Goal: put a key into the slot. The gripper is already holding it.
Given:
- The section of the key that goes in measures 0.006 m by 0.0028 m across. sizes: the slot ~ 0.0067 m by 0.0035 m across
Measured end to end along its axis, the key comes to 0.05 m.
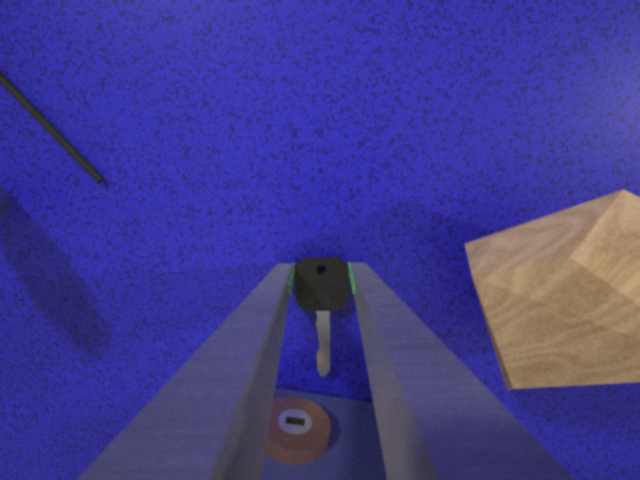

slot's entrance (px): (295, 421)
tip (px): (322, 373)
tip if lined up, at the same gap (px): (296, 411)
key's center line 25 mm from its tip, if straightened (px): (331, 319)
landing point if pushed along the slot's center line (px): (321, 382)
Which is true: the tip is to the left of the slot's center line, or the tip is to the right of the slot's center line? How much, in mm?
7.6 mm right
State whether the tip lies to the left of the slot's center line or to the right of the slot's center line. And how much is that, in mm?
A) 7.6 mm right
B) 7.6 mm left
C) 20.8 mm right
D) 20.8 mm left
A
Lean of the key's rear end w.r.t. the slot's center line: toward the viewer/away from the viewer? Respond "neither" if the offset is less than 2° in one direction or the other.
neither
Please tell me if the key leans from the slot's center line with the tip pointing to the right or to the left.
right
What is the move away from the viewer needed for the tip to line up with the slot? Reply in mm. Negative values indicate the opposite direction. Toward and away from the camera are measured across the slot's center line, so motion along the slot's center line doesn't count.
-24.3
